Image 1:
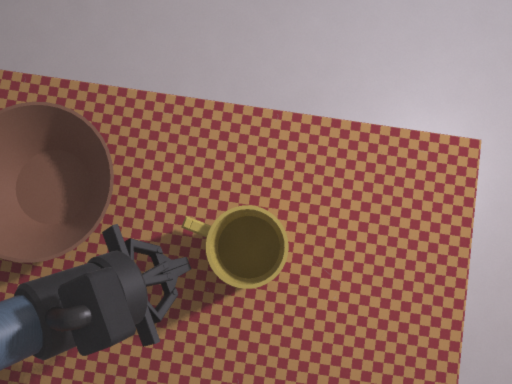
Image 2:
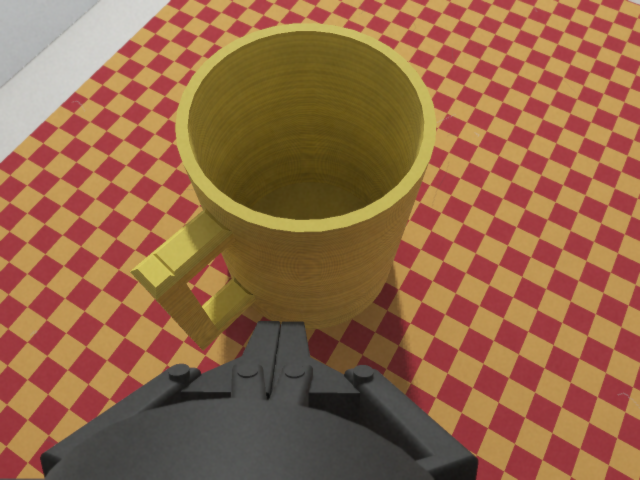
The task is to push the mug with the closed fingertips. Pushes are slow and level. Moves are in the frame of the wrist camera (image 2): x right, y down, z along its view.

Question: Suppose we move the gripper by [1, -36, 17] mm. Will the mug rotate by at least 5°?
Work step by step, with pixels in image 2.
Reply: The push goes from [281, 336] to [290, 210].
In image 2, it goes mostly up.
The center of mass is at [297, 216]. Projected to the push's height, it's at [294, 166].
The push's line passes through the center of mass.
Pushing up, through the center of mass, slides it with almost no turn.
Answer: No
